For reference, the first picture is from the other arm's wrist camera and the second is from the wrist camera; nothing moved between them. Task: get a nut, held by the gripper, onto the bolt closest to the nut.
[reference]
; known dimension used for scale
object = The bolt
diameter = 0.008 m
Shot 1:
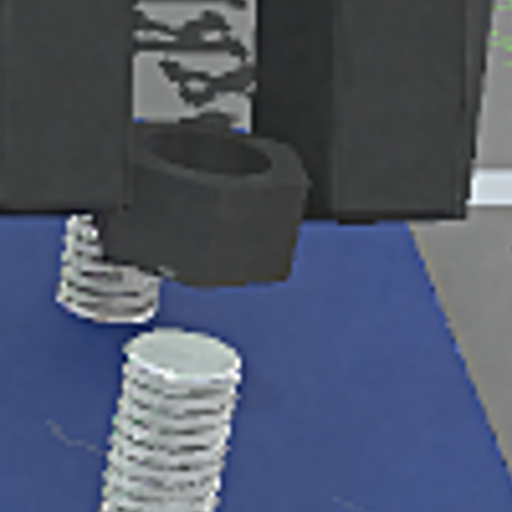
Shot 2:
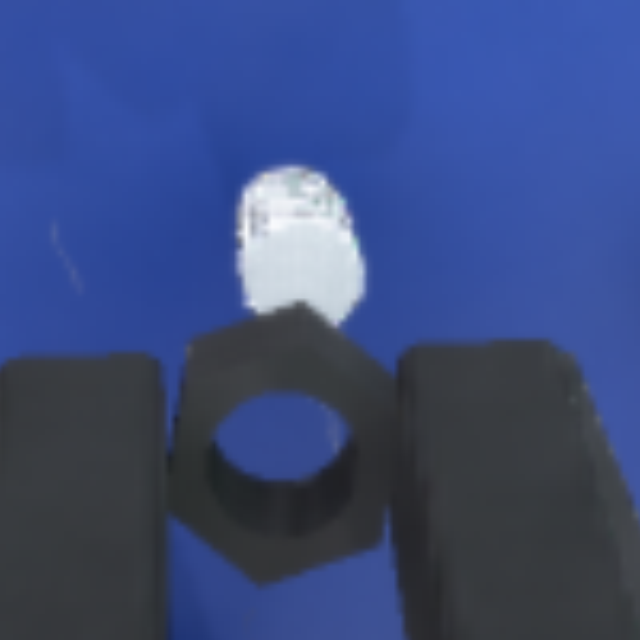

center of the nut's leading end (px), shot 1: [188, 252]
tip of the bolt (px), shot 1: [184, 352]
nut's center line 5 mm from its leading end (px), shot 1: [202, 179]
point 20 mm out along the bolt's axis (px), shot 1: [237, 52]
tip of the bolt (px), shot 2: [302, 278]
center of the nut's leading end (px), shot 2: [280, 412]
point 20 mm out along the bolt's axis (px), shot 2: [329, 407]
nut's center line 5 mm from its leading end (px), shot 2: [282, 451]
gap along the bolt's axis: 4 mm
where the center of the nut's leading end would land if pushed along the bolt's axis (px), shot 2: [277, 385]
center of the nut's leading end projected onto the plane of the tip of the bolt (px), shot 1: [178, 310]

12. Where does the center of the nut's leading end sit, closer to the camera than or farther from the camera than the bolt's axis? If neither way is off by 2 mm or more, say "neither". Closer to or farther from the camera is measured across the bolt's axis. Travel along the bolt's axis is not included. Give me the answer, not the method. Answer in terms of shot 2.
farther
